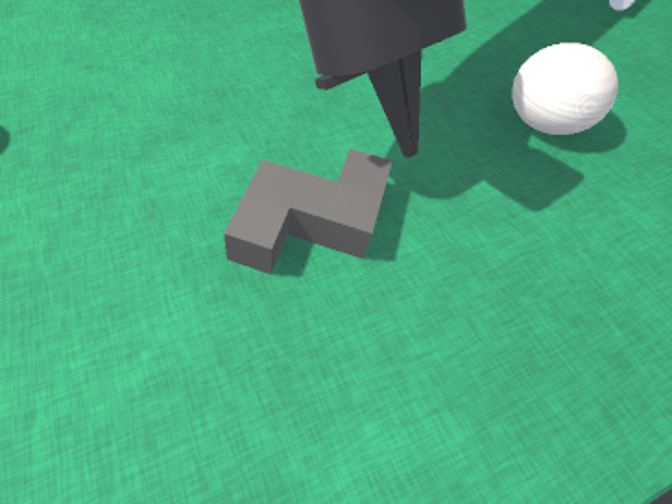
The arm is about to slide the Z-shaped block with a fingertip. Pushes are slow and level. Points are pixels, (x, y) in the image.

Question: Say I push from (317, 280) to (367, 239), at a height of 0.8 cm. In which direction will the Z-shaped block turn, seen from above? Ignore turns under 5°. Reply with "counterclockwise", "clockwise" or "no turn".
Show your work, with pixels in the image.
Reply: In the image, it goes mostly right.
The center of mass is at (312, 208). Projected to the push's height, it's at (311, 215).
The push's line passes below the center of mass.
Pushing right, below the center of mass, turns it counterclockwise.
Answer: counterclockwise
